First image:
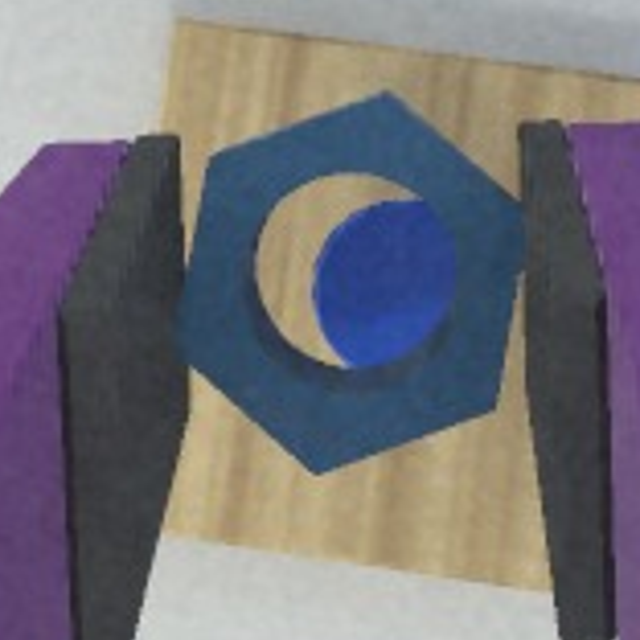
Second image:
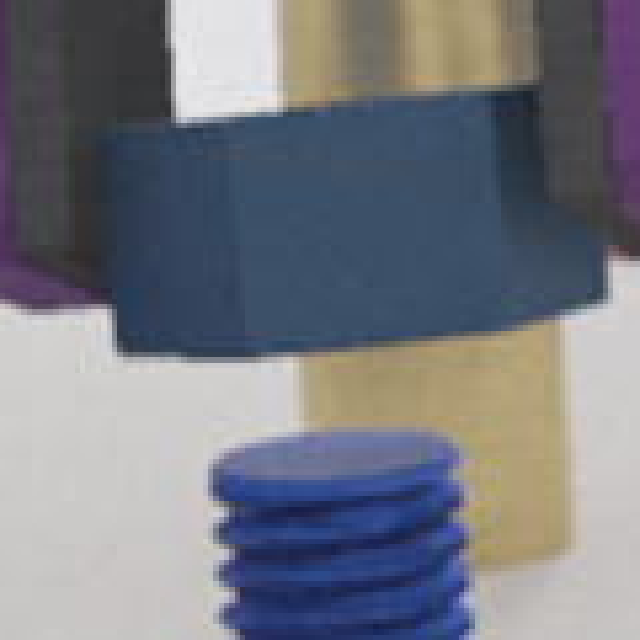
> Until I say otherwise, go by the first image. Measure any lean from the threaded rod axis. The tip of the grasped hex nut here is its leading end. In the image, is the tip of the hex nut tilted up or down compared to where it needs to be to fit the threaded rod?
up
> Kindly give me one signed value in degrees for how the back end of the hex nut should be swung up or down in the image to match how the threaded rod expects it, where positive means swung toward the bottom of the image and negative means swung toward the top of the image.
-5°
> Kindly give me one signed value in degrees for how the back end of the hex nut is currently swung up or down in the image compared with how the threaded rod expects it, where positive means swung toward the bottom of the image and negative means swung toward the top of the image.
+5°
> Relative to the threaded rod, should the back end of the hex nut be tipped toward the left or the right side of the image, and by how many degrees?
Toward the left side, 3 degrees
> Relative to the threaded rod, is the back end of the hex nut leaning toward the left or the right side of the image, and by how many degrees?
Toward the right side, 3 degrees
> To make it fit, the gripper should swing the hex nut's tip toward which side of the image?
Right
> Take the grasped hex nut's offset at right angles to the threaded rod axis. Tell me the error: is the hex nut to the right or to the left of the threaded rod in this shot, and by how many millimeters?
To the left, 2.0 millimeters
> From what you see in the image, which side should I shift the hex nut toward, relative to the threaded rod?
The right
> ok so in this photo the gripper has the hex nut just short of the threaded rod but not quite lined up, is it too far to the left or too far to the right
too far to the left
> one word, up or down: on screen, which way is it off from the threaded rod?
up
